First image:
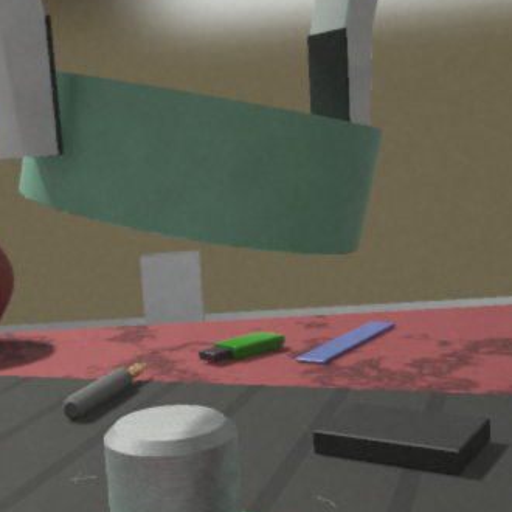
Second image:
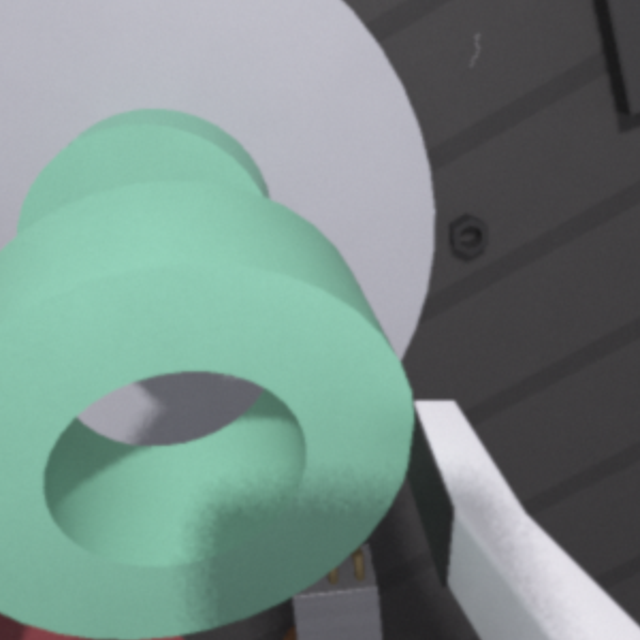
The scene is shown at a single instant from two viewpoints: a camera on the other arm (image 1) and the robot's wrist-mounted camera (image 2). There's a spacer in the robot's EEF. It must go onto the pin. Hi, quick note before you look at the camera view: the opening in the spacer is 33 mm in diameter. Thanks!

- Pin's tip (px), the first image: x=169, y=421
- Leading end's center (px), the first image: x=189, y=216
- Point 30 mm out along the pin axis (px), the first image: x=156, y=253
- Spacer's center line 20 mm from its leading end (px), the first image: x=208, y=107
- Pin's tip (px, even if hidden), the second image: x=125, y=306
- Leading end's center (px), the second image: x=169, y=364
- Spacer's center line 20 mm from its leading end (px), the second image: x=179, y=467
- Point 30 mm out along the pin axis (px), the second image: x=93, y=388
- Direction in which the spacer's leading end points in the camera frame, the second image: [-0.20, -0.41, 0.89]
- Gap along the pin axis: 34.9 mm
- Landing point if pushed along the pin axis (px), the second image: x=188, y=273
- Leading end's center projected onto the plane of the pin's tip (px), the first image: x=202, y=398
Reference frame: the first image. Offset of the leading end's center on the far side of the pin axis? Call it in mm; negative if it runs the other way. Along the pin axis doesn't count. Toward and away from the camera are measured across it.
13.1
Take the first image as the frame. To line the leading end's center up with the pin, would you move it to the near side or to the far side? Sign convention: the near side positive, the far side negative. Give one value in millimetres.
13.1
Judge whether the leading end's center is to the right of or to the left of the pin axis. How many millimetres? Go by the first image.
Right, 6.4 mm
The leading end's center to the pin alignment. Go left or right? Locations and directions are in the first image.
Left
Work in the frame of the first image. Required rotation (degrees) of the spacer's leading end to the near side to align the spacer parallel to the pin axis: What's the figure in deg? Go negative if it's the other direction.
3
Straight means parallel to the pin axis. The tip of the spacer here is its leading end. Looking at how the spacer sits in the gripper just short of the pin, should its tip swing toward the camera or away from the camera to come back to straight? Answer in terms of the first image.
Its tip should swing 3° toward the camera.
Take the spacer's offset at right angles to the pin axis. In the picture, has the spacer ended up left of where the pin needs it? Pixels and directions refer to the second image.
No
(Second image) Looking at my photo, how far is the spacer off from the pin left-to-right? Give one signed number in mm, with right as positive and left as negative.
+10.2 mm
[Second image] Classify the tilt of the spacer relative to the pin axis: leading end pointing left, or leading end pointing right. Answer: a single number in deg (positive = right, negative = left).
-12
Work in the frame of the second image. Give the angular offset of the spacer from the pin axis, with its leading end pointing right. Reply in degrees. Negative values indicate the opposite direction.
-12
